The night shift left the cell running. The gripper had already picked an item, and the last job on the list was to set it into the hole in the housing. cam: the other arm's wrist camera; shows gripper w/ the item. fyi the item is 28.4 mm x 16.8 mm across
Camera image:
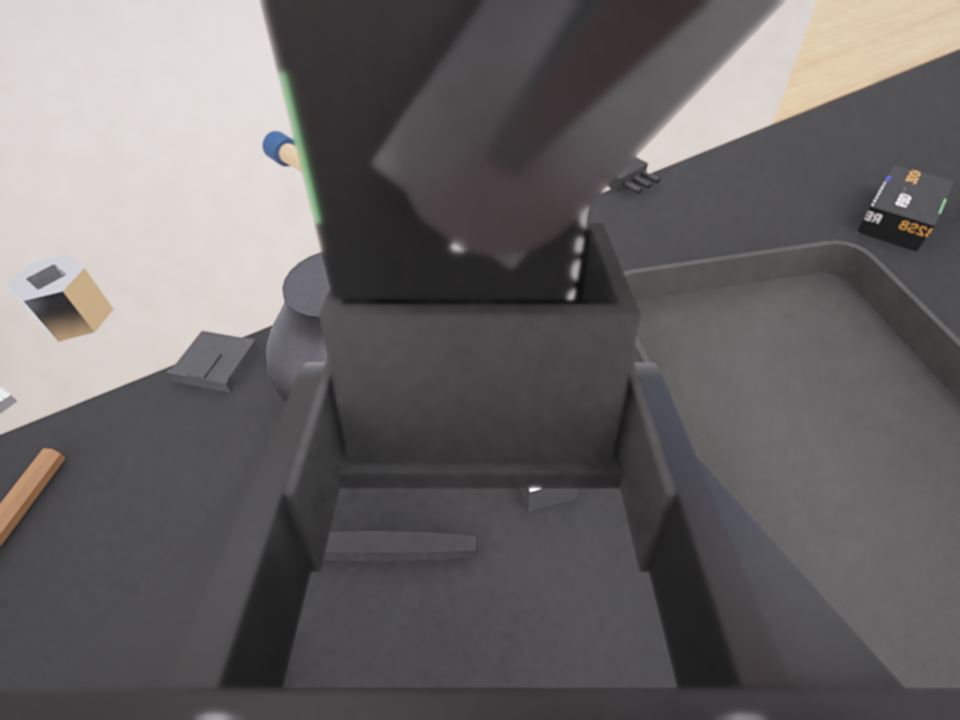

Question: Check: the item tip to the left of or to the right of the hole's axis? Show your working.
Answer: Tip at (455, 259), hole at (479, 262)
Gap along the axis ≈ 1.6 mm
Pushed straight in, it lands at (455, 270)
Its miss has a component of 24.6 px to the left
Scale that way ≈ 7.58 px/mm
Offset = 24.6 / 7.58 = 3.2 mm
Final answer: left
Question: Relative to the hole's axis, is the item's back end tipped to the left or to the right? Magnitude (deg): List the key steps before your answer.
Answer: Tip at (455, 259)
20 mm back along its center line: (449, 102)
If it were straight, that would be at (450, 91)
The difference has a component of 0.1 px to the right
At about 9.49 px/mm, that's 0.1 / 9.49 = 0.0 mm
Its back end leans asin(0.0 / 20) = 0° that way
Final answer: 0°
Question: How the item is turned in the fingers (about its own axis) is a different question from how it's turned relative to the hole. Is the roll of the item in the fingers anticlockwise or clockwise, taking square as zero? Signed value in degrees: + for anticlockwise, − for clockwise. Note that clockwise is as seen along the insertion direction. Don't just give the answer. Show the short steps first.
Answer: Across its tip, its midline runs from (350, 258) to (560, 259)
Square in the fingers, that would run from (350, 258) to (560, 259)
So it's rolled about 0°
Final answer: 0
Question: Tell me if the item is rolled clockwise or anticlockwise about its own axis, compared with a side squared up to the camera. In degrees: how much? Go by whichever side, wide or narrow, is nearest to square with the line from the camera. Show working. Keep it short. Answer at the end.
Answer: Across its tip, its midline runs from (350, 258) to (560, 259)
Square to the camera, that would run from (349, 262) to (559, 256)
So it's rolled about 3° clockwise
Final answer: clockwise, 3°
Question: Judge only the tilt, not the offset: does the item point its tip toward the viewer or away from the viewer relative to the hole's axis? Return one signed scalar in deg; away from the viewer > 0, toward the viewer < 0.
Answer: 10
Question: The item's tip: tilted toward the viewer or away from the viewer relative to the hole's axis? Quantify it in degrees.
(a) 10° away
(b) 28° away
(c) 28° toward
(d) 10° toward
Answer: a
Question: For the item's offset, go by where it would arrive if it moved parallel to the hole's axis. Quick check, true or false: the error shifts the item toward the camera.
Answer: True
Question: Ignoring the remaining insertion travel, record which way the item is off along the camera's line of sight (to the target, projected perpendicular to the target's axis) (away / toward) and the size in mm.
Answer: Toward, 2.1 mm
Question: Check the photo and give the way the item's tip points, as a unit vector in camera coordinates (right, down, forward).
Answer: [0.00, 0.68, 0.74]
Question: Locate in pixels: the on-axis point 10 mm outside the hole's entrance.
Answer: (479, 189)
